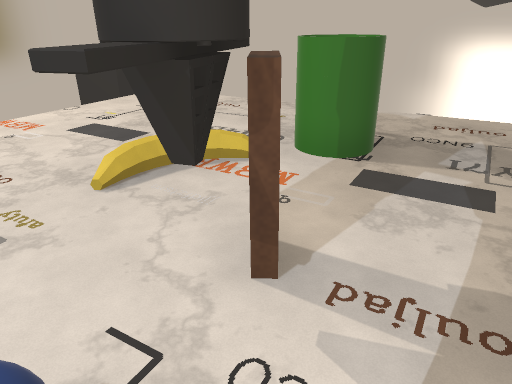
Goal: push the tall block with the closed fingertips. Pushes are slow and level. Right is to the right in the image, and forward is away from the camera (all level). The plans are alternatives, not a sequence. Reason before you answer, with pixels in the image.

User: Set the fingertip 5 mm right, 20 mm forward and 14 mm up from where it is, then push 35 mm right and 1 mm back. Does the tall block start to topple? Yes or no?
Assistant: Center of mass: [264, 167]
Path: [202, 120] to [275, 120]
The push is 77 mm up, and the edge of the base is 7 mm past the center of mass.
Tipping takes table friction over about 0.1, and most tables have more.
Answer: Yes

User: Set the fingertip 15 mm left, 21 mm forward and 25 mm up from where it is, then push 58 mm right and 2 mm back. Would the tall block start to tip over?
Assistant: Center of mass: [264, 167]
Path: [157, 97] to [280, 97]
The push is 88 mm up, and the edge of the base is 7 mm past the center of mass.
Tipping takes table friction over about 0.1, and most tables have more.
Answer: Yes.
